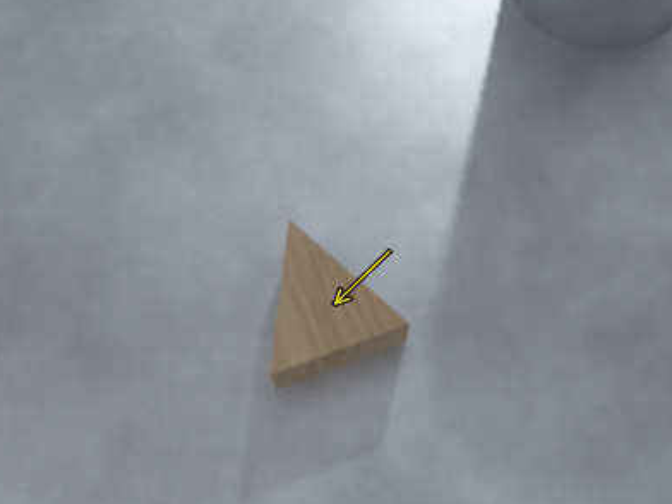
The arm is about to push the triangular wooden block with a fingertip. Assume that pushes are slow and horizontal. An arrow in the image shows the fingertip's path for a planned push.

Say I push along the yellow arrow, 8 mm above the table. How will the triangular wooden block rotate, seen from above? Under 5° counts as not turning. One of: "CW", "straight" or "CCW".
straight
